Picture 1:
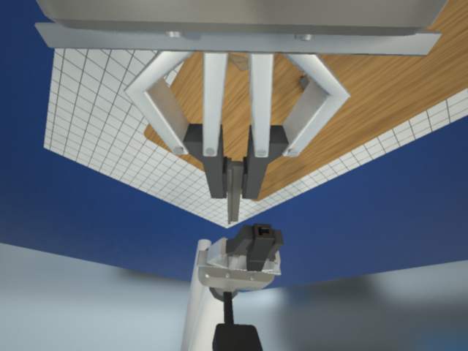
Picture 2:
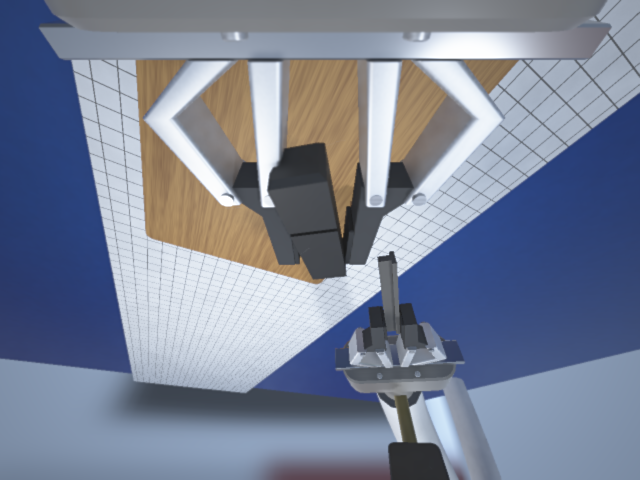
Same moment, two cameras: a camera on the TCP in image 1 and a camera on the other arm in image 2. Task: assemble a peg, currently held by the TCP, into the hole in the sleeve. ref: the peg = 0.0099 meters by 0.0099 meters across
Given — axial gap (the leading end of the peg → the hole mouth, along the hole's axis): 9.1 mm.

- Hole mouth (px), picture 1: (263, 230)
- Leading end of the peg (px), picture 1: (232, 219)
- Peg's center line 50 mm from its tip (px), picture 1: (234, 192)
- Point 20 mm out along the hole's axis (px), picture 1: (267, 217)
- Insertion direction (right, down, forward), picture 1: [-0.09, 0.81, 0.58]
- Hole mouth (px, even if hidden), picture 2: (329, 263)
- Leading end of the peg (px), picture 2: (386, 258)
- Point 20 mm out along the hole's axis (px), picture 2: (333, 277)
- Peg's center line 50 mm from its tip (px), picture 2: (390, 306)
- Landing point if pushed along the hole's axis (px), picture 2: (387, 250)
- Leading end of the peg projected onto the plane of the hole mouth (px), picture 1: (232, 225)
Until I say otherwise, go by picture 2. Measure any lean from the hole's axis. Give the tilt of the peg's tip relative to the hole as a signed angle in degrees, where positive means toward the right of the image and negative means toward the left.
-4.1°
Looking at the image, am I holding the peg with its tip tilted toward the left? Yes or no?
Yes
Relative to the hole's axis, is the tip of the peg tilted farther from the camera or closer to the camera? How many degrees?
Farther, 15.7°
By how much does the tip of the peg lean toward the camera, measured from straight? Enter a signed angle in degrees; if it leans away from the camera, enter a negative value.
-15.7°
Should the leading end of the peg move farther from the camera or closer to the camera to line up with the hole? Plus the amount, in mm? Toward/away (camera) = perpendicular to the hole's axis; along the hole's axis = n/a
Closer, 5.2 mm
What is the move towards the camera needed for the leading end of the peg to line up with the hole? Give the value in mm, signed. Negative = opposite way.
5.2
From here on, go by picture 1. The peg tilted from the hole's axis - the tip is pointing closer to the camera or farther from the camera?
Farther
